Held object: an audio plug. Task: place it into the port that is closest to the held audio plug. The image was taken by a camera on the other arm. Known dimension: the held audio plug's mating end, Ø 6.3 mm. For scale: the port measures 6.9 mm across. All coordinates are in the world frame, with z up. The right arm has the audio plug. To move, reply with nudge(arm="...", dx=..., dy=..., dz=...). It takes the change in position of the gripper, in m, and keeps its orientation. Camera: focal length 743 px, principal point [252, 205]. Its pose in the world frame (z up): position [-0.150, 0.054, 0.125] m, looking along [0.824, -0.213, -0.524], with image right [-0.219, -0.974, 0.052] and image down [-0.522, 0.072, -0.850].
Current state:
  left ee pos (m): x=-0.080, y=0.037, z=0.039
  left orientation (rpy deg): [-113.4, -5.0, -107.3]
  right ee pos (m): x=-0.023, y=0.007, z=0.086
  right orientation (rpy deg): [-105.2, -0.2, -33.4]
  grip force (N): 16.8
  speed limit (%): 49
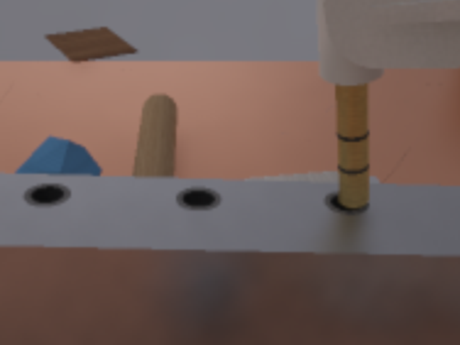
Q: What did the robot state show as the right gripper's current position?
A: x=-0.023, y=0.007, z=0.086
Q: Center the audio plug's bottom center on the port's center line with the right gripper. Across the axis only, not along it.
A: nudge(arm="right", dx=0.001, dy=0.001, dz=0.000)
